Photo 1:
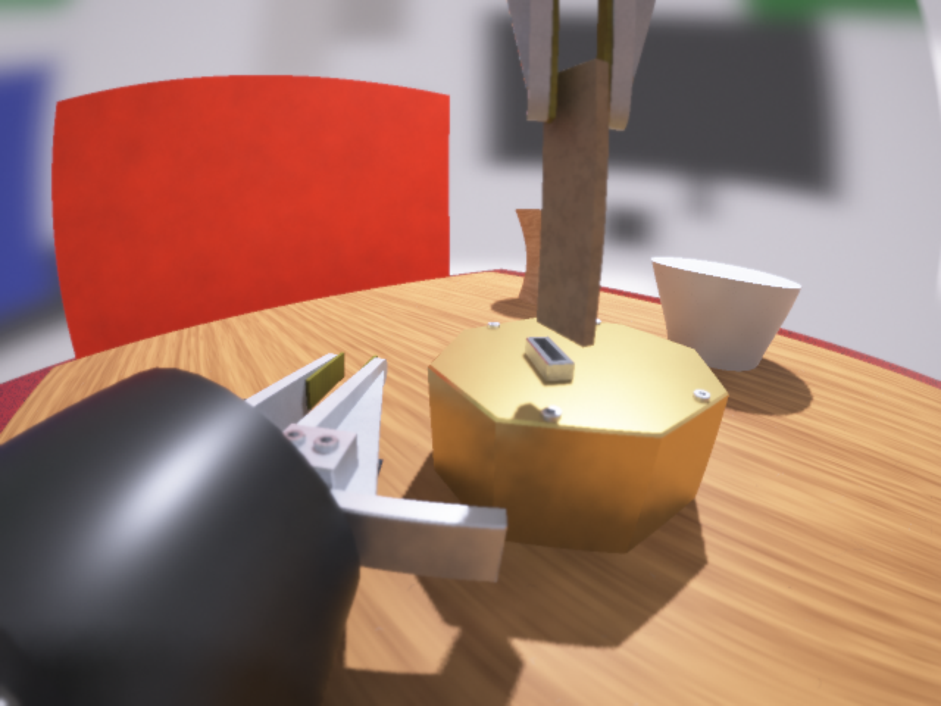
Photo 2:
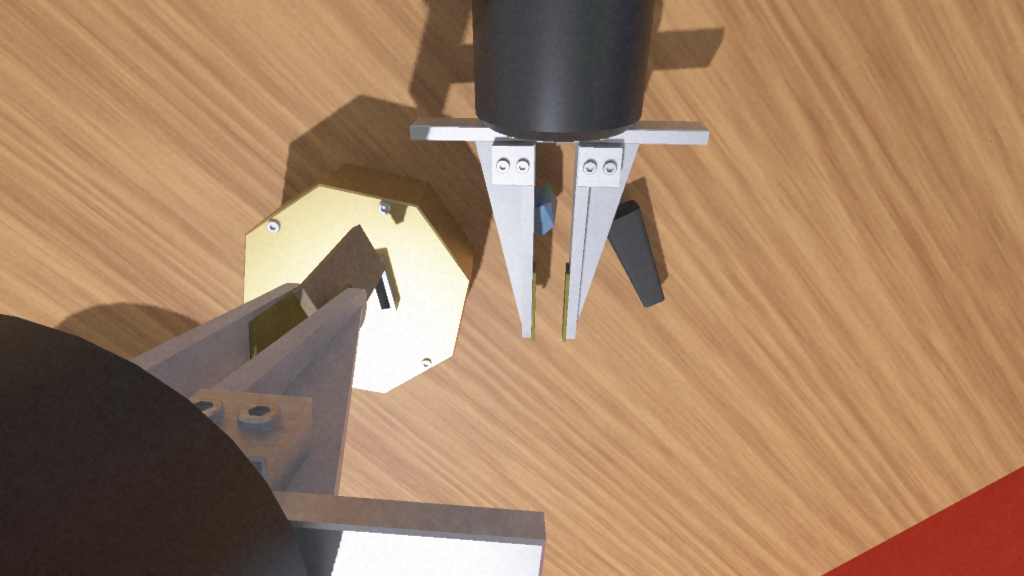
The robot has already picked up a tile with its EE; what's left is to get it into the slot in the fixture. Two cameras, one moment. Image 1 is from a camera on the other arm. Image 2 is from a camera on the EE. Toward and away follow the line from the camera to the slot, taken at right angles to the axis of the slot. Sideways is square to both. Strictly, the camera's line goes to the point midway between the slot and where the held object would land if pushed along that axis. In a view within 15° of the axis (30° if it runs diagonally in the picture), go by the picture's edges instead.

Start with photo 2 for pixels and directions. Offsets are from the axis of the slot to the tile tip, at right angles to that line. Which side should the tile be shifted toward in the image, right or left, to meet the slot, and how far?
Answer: Right, 11.4 mm
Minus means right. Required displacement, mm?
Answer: -11.4 mm
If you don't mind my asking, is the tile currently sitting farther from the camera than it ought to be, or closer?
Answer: closer
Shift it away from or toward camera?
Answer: Away
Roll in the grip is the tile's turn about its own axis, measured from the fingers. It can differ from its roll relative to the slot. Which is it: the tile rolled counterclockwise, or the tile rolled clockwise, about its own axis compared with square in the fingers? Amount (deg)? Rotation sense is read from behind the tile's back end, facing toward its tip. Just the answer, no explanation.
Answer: counterclockwise, 30°
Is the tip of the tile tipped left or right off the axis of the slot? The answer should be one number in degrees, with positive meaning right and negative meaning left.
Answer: 1
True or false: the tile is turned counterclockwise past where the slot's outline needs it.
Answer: True
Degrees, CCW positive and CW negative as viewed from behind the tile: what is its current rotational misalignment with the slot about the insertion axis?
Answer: 16°
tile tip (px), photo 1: [563, 333]
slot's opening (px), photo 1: [548, 348]
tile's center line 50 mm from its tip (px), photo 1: [573, 134]
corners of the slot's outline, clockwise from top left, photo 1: [532, 338], [545, 338], [566, 360], [552, 361]
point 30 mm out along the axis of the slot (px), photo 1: [553, 256]
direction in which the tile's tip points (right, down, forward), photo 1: [-0.01, 0.92, 0.40]
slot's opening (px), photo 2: [380, 287]
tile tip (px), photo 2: [369, 248]
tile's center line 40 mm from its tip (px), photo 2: [342, 285]
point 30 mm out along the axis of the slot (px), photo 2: [365, 319]
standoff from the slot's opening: 12.6 mm
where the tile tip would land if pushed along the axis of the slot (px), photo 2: [375, 237]
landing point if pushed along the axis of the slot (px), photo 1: [559, 377]
